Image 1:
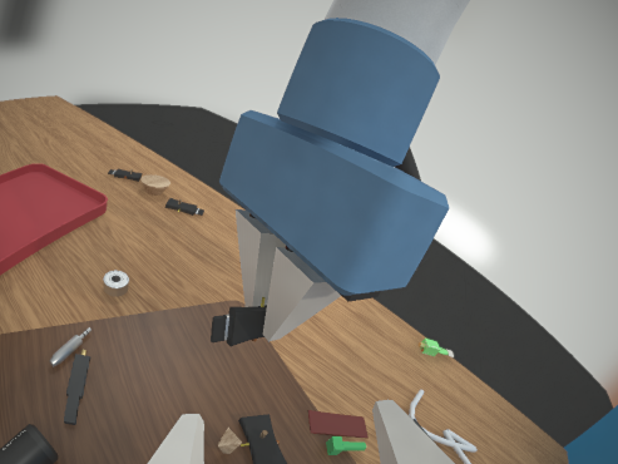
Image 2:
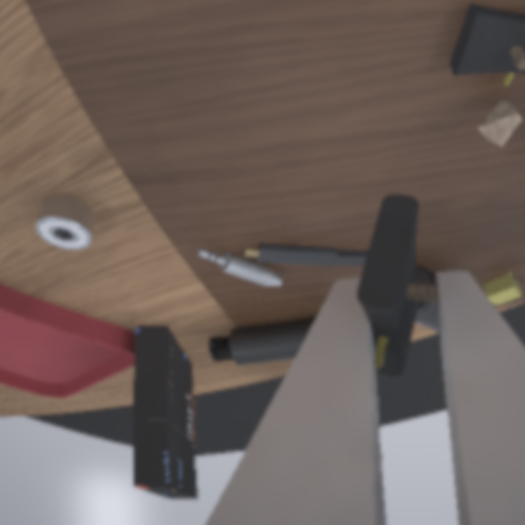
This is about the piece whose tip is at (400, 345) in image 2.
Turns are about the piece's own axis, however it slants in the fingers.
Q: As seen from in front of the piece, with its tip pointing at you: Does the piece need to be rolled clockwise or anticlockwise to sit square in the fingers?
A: clockwise
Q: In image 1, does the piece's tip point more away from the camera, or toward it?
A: toward
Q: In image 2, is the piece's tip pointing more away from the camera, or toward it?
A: away
